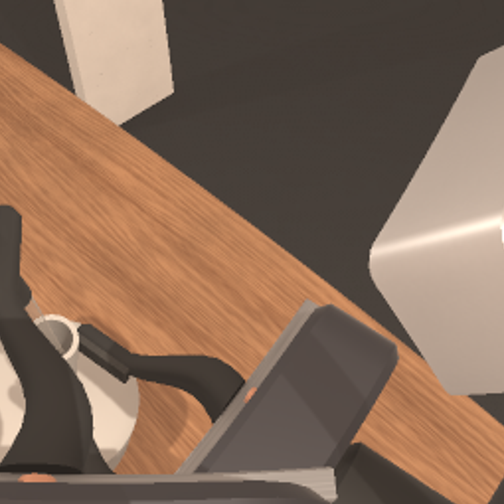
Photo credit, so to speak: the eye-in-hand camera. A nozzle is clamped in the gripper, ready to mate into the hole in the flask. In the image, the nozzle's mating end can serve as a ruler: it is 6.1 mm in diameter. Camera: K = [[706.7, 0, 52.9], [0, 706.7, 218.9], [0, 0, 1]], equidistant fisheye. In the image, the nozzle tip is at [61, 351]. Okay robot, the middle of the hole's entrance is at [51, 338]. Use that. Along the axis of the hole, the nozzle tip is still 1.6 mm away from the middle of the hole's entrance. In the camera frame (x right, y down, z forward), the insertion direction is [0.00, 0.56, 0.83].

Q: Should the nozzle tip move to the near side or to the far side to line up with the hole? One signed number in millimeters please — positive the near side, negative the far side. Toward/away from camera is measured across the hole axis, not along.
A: -4.8

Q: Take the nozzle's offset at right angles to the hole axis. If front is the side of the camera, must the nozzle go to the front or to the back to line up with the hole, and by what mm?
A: To the back, 4.8 mm.

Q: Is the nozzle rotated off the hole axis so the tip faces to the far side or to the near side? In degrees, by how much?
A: 4° to the far side

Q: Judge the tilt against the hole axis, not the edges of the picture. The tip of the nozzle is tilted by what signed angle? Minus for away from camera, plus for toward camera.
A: -4°

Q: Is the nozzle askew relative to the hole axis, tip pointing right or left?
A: Right

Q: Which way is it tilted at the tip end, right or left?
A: right

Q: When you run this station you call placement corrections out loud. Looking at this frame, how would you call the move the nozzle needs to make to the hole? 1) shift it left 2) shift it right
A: 1

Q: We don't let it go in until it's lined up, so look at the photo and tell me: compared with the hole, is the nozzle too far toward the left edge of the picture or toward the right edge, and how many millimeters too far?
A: Toward the right edge, 2.8 mm

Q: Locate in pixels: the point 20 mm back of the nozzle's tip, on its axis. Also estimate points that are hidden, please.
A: [42, 327]

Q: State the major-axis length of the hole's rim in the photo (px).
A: 43

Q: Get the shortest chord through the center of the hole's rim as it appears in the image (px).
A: 38

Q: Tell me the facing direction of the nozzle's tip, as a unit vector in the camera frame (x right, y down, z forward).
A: [0.27, 0.48, 0.83]

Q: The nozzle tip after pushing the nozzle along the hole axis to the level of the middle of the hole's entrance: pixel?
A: [61, 354]
